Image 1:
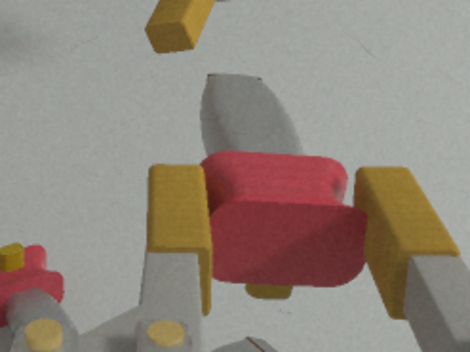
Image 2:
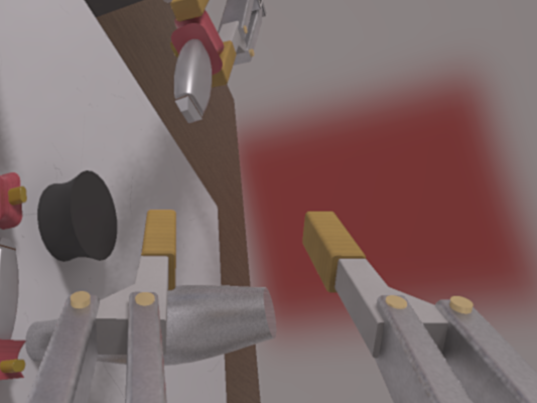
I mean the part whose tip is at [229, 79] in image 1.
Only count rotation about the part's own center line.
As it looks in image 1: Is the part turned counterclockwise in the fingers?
no

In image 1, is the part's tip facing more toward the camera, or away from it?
away
